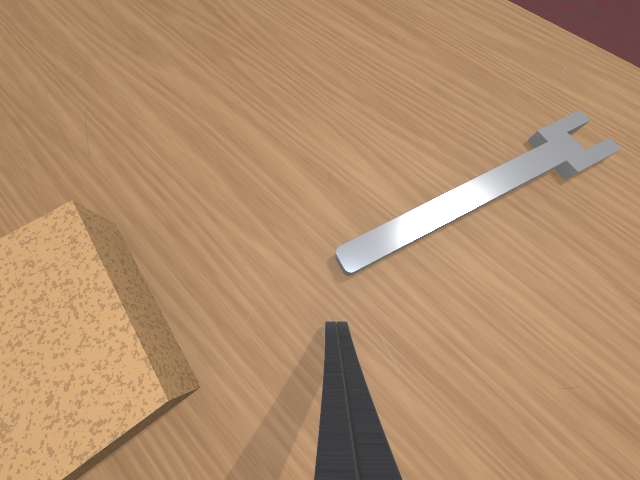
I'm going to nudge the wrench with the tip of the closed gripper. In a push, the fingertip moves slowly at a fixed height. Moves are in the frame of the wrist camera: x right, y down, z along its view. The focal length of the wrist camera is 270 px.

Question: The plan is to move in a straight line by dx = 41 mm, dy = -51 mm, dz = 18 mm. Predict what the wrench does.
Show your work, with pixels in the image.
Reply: The push goes from [336, 327] to [410, 221].
In the image, it goes mostly up.
The center of mass is at [489, 187].
The push's line passes left of the center of mass.
Pushing up, left of the center of mass, turns it clockwise.
Answer: It slides, and turns clockwise by about 10° (seen from above).

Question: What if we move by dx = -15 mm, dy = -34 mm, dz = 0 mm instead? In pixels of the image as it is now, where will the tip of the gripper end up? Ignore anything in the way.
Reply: [303, 255]
